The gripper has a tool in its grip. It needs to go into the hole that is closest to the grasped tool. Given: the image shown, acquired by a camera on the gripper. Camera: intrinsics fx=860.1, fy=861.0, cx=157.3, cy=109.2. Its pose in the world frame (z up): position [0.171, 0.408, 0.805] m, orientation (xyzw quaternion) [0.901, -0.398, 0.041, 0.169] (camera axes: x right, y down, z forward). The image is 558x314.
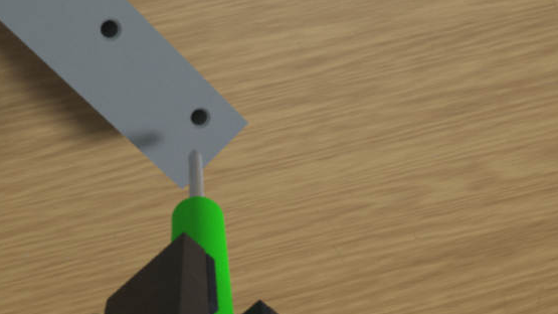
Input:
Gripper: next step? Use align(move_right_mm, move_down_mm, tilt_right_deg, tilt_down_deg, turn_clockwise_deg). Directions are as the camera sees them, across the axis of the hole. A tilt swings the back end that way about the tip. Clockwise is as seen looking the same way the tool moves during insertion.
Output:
align(4.8, -4.6, 13, -5, 0)
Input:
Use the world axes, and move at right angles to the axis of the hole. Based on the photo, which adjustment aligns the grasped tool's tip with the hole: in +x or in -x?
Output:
+x
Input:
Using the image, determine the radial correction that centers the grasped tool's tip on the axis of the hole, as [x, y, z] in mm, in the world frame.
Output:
[6.7, -0.2, 0.0]
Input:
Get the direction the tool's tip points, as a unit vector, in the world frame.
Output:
[0.23, -0.10, -0.97]
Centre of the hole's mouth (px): (199, 118)
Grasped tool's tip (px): (194, 149)
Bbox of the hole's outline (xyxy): [191, 109, 207, 126]
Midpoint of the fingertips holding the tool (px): (197, 312)
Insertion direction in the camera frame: [-0.21, -0.27, 0.94]
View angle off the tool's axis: 24°
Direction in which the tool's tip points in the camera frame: [0.02, -0.37, 0.93]
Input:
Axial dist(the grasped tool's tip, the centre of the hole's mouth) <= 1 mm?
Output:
No
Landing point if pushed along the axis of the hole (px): (182, 134)
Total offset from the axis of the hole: 0.67 cm
